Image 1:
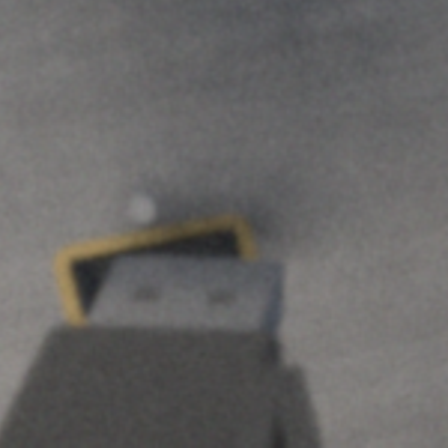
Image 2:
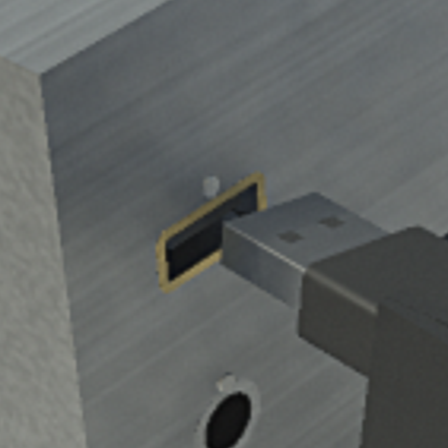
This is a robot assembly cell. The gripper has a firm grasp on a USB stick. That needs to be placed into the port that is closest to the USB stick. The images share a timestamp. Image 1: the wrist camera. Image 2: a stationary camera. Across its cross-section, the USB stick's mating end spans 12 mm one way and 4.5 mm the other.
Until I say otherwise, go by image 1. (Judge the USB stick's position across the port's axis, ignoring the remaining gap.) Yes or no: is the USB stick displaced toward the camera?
Yes
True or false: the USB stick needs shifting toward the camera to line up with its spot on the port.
False
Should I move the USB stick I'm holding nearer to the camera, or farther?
I should move it farther.
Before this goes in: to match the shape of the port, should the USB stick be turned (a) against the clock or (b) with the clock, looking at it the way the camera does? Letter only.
a
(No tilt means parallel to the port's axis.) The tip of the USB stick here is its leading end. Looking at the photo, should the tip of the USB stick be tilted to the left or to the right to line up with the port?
To the left.
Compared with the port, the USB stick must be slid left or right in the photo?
Left
